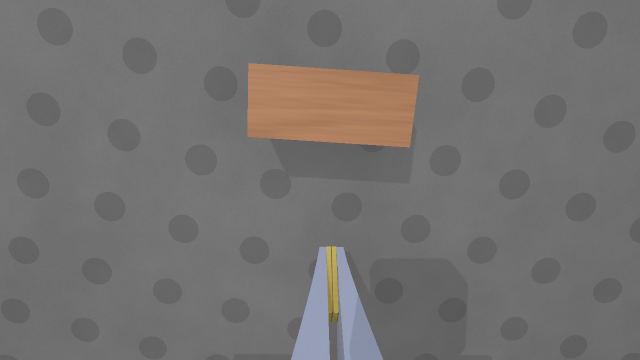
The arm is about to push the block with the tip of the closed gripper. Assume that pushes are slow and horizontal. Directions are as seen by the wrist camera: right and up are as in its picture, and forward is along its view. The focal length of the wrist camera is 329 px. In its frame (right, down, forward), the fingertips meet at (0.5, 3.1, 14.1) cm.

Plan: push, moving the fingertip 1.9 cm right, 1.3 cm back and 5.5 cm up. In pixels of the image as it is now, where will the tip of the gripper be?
(381, 117)

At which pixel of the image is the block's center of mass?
(329, 105)

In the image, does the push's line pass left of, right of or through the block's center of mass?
Right of it

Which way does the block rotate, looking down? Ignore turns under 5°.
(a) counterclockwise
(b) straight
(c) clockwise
a

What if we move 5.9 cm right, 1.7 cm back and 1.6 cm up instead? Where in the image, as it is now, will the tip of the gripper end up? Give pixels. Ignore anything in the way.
(488, 218)
